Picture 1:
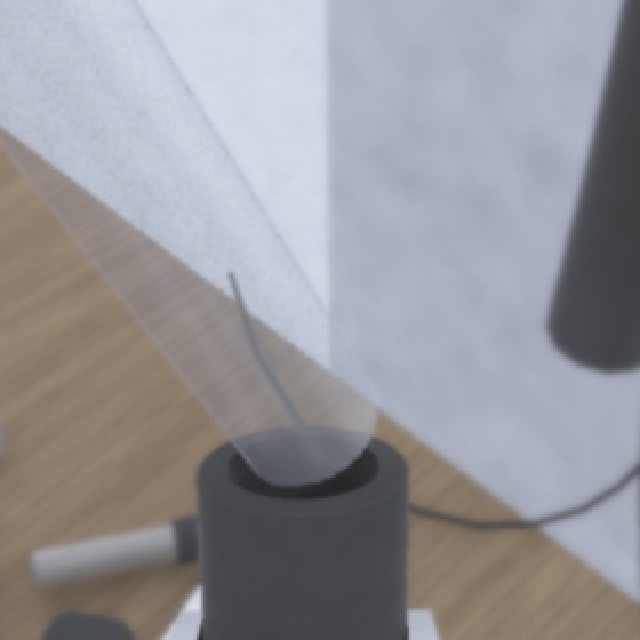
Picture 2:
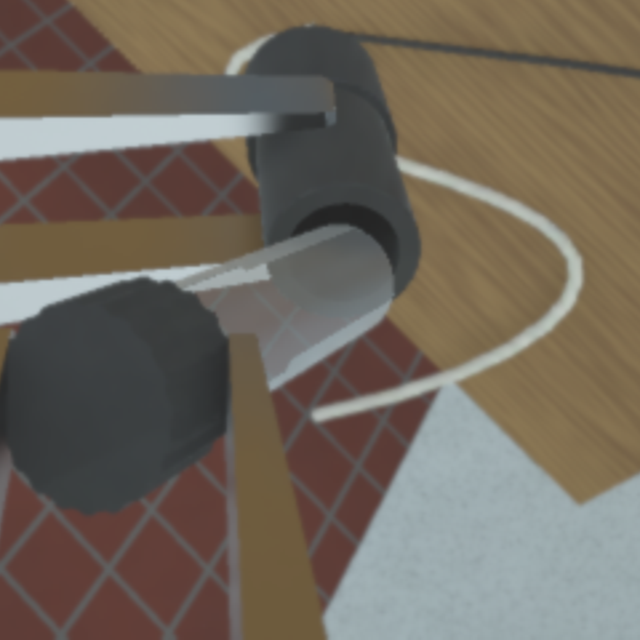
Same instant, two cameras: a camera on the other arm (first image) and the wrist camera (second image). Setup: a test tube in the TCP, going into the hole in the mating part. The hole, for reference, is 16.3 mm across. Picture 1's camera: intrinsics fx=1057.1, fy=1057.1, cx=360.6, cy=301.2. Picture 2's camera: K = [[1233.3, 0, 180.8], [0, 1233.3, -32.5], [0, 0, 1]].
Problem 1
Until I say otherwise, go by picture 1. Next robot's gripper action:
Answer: Tilt the test tube's rear end 24.9° right and 24.4° away from the camera, pivoting on its tip. Move the test tube 1.5 mm left and 0.5 mm away from the camera. Then push it straight in.
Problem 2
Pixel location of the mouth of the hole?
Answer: (303, 465)
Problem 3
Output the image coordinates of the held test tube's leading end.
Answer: (316, 432)
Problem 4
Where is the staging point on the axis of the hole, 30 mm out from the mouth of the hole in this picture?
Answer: (298, 184)
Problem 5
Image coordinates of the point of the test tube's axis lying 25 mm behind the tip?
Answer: (199, 261)
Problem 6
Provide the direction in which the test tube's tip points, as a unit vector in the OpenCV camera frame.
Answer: [0.40, 0.69, 0.60]
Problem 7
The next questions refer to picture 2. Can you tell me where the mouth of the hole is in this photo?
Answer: (343, 253)
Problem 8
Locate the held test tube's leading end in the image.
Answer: (344, 278)
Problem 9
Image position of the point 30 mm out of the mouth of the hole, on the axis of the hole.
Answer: (370, 388)
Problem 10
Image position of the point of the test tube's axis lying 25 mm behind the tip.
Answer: (275, 311)
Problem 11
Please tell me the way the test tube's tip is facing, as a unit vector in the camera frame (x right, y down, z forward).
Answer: [0.45, 0.06, 0.89]
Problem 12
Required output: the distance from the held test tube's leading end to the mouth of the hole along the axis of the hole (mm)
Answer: 4.0
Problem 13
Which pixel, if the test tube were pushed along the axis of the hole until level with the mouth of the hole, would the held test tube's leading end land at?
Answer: (341, 262)
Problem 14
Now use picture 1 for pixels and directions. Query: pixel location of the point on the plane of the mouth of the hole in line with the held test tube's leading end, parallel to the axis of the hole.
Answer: (317, 467)
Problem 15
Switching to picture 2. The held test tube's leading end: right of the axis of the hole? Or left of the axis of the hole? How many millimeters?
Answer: 0.6 mm left
